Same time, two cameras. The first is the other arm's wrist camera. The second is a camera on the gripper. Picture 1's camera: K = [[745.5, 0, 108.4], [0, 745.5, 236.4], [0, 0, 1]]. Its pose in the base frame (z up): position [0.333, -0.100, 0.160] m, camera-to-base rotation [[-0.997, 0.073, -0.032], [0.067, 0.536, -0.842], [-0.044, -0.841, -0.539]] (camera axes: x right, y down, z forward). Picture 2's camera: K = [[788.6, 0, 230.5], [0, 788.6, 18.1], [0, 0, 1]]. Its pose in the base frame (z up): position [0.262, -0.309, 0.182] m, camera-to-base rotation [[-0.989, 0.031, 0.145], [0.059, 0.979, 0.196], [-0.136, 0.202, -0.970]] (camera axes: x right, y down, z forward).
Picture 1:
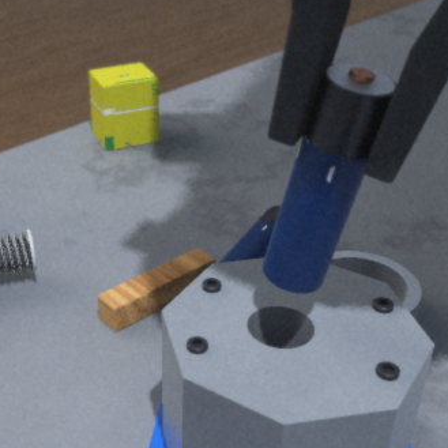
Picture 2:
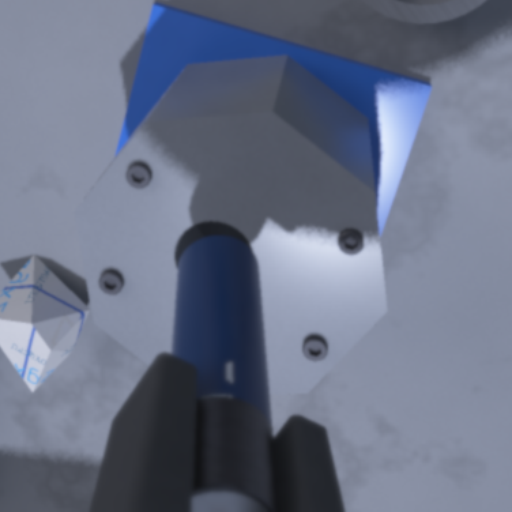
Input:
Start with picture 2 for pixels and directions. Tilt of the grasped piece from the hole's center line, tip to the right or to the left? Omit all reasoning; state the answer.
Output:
Left
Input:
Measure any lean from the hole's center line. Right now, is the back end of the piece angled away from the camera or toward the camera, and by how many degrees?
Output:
Away from the camera, 4 degrees
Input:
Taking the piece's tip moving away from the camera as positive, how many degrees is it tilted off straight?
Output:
-4°
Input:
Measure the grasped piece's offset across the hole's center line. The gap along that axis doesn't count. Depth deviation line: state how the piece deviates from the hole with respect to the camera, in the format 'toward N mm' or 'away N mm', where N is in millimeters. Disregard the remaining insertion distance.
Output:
toward 5.2 mm
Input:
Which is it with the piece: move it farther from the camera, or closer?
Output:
Move it farther from the camera, 5.2 mm.
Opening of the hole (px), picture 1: (280, 326)
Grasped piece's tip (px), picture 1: (292, 273)
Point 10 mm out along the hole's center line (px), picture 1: (284, 292)
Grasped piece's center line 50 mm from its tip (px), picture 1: (360, 78)
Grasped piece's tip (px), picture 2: (218, 269)
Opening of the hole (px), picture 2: (214, 258)
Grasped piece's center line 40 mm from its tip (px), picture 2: (219, 461)
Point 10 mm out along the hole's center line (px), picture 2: (205, 286)
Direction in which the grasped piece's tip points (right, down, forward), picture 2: [-0.02, -0.31, 0.95]
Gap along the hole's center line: 0.0119 m
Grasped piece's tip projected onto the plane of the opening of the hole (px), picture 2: (228, 237)
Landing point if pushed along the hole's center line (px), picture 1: (287, 313)
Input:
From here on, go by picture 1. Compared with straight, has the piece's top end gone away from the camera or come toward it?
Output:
Toward
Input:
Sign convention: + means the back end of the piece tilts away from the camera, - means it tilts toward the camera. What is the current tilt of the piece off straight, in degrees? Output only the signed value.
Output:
-4
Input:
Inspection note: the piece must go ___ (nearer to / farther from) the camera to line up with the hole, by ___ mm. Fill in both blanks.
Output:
Nearer to, 5.2 mm
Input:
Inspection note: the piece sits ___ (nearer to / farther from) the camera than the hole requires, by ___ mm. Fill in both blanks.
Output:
Farther from, 5.2 mm
